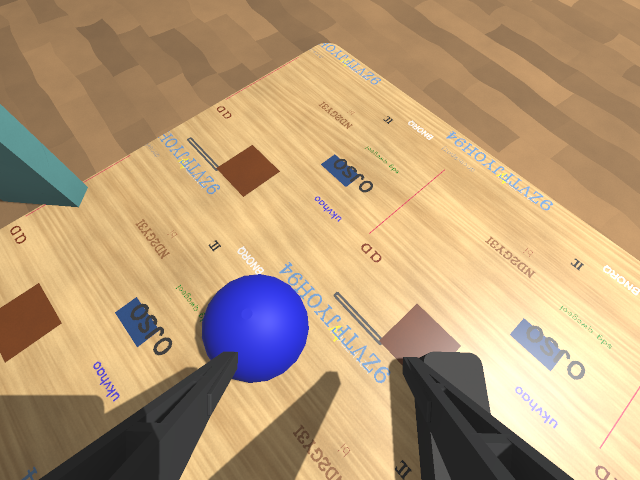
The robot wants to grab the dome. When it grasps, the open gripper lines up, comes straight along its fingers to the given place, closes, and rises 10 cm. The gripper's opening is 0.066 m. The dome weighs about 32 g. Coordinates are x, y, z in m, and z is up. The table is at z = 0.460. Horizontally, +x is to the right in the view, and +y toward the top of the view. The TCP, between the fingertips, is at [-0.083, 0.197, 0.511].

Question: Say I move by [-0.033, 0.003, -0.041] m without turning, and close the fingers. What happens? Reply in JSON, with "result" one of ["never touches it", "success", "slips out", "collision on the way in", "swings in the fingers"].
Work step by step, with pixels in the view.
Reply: Open fingertips: [190, 363] and [319, 367]
Their height above the table: 0.009 m
Way in: clear.
The fingers overlap it by 0.009 m from their tips.
They meet a corner or a slope.
That's too steep for friction to hold.
Answer: {"result": "slips out"}

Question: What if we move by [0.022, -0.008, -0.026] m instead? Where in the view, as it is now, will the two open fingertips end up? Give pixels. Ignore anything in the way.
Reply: [296, 385] and [441, 390]

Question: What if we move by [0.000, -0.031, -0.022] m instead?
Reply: [241, 443] and [398, 448]

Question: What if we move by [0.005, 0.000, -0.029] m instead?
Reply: [260, 367] and [398, 371]

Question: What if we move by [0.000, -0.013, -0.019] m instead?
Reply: [244, 397] and [396, 402]

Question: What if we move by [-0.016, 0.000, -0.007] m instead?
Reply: [203, 362] and [361, 366]

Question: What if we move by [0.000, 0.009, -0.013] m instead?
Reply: [246, 342] and [393, 346]
